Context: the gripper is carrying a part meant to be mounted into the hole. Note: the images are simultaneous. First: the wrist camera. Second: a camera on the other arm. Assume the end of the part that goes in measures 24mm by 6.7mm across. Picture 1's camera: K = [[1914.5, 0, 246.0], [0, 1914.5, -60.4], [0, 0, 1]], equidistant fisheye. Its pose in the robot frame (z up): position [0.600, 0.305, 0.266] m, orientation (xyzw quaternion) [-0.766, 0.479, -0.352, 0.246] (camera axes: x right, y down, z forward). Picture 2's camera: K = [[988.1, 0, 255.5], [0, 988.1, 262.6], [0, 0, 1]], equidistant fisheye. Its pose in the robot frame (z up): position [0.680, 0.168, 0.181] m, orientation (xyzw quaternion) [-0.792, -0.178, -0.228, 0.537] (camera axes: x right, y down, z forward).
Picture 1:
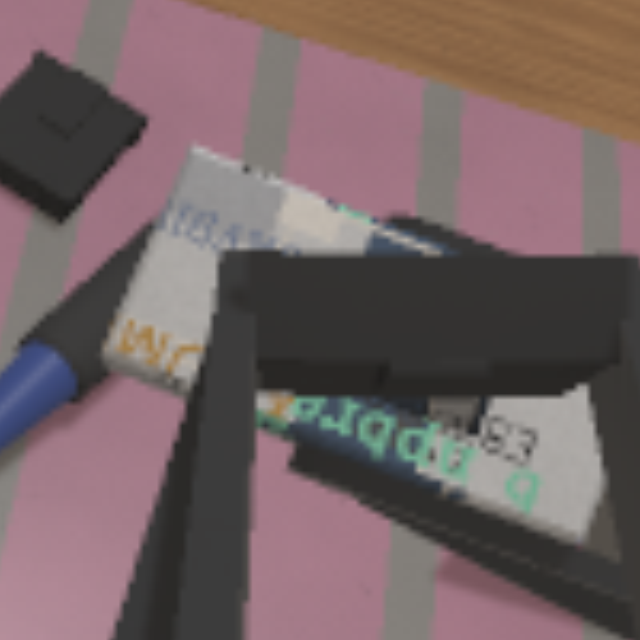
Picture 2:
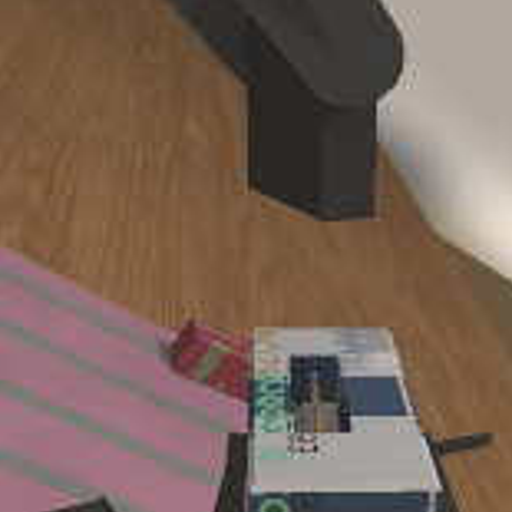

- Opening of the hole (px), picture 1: (369, 355)
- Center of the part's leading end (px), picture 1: (411, 356)
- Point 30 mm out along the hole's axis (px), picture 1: (407, 319)
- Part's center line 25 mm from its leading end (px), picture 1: (435, 315)
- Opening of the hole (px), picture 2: (317, 390)
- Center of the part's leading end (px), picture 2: (306, 201)
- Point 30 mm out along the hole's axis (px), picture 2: (322, 170)
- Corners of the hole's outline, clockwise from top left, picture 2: (288, 354), (337, 354), (352, 431), (294, 432)
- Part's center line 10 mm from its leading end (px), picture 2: (306, 121)
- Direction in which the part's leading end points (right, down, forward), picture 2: [0.00, 0.97, 0.25]
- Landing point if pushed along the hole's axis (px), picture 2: (302, 395)
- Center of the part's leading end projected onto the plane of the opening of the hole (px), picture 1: (377, 382)

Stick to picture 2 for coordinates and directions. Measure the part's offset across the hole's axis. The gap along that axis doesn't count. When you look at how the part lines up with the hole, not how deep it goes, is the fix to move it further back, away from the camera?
Yes

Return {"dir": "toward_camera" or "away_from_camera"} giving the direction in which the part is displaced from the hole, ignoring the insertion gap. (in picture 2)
{"dir": "toward_camera"}

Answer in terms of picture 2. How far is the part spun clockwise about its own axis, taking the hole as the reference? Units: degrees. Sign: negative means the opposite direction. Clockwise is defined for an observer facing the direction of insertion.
-21

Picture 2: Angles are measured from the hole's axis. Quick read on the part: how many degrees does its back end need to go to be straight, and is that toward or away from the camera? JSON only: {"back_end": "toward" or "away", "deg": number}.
{"back_end": "toward", "deg": 3}

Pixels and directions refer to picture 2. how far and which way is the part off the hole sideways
2.0 mm left

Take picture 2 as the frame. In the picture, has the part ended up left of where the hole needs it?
Yes

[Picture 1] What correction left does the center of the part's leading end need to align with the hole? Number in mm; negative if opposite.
0.7
